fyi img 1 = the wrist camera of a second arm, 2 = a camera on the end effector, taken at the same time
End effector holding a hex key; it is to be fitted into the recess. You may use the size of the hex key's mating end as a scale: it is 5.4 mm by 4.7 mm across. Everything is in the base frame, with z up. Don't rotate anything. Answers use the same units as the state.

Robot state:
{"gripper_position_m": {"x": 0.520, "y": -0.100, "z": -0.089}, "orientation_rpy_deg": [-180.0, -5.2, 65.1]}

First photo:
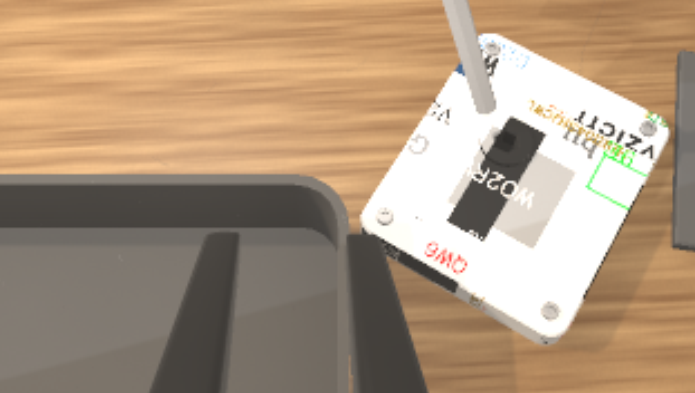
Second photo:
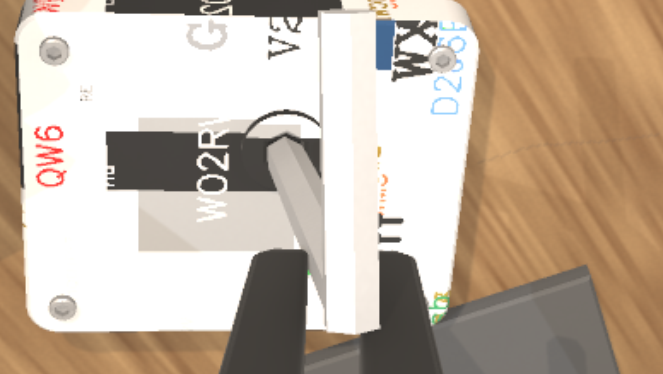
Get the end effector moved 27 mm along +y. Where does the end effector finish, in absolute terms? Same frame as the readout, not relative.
{"x": 0.520, "y": -0.073, "z": -0.089}

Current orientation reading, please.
[-180.0, -5.2, 65.1]

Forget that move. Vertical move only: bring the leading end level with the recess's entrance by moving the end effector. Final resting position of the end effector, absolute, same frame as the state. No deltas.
{"x": 0.520, "y": -0.100, "z": -0.101}
